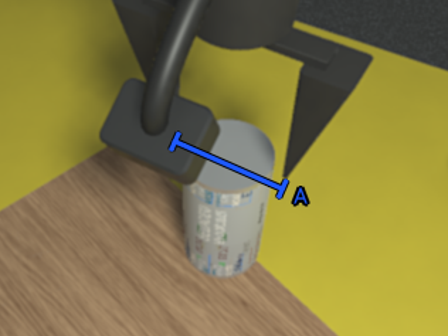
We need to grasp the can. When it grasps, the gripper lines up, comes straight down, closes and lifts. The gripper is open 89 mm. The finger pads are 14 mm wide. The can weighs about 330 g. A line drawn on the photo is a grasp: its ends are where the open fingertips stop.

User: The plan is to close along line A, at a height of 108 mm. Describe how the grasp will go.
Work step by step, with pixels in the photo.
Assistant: Open fingertips: [175, 141] and [282, 188]
Way in: clear.
The fingers overlap it by 14 mm from their tips.
Width at the pads: 65 mm
Once gripped, the pads press on it head-on.
Weight: about 330 g
Center of mass: [224, 204], 1 mm horizontally from the middle of where it's gripped
The pads can hold that.
Answer: It's held firmly, and lifts cleanly.
